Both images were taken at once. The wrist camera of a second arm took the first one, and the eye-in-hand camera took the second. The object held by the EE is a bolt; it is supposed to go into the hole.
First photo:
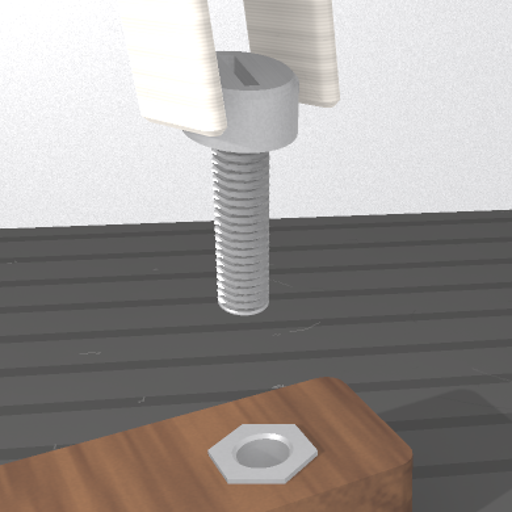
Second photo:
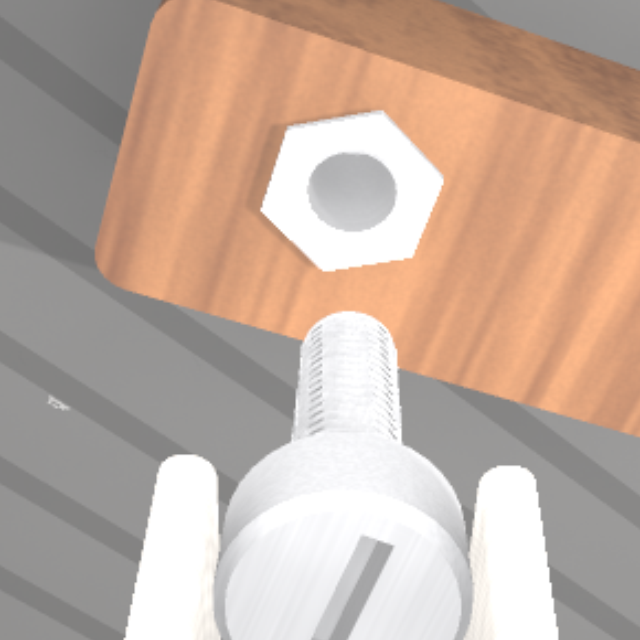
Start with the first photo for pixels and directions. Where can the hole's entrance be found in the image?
(262, 450)

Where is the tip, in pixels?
(243, 302)

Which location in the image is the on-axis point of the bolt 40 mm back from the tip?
(239, 92)

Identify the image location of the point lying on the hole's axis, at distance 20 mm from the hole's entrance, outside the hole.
(253, 370)

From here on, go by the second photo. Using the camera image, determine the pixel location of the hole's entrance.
(351, 196)

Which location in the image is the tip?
(348, 352)

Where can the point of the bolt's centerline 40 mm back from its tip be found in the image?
(344, 581)

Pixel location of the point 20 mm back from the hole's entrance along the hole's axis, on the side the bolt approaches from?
(346, 277)

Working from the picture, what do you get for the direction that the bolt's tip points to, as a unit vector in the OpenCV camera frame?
[-0.03, -0.41, 0.91]

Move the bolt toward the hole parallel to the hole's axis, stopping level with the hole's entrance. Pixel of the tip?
(357, 193)

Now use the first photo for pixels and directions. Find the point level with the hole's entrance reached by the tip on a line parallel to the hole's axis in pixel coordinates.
(261, 452)

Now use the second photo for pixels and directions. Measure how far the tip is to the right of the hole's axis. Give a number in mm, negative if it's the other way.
0.8

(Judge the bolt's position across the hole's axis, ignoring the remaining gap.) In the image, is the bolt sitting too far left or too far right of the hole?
Right

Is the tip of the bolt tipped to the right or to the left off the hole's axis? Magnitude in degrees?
left, 1°

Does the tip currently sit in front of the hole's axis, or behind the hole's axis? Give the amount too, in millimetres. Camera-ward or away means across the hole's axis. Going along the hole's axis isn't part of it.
in front, 0.4 mm

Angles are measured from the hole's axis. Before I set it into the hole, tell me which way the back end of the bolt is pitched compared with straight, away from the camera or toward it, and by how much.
Toward the camera by 10°

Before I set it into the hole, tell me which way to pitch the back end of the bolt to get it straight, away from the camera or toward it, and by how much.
Away from the camera by 10°

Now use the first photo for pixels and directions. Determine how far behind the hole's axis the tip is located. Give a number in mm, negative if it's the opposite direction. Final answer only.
-0.8

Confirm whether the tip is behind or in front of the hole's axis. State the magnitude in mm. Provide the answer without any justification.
in front, 0.8 mm
